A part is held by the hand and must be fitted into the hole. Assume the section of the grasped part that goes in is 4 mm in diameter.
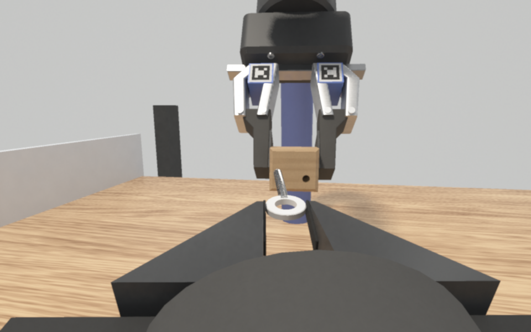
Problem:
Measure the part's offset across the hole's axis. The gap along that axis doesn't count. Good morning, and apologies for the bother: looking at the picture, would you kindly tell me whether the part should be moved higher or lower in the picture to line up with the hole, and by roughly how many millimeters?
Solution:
Lower, by 8 mm
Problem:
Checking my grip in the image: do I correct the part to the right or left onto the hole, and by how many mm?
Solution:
Right, 15 mm
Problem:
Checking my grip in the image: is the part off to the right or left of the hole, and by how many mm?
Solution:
Left, 15 mm
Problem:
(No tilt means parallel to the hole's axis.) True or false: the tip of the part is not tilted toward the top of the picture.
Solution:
False
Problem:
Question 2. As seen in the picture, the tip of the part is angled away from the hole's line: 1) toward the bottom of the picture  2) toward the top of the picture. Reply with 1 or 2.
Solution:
2
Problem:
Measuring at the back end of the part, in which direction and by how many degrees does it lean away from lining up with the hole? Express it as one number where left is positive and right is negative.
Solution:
-8°
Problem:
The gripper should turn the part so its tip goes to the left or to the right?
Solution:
So the tip goes to the right.
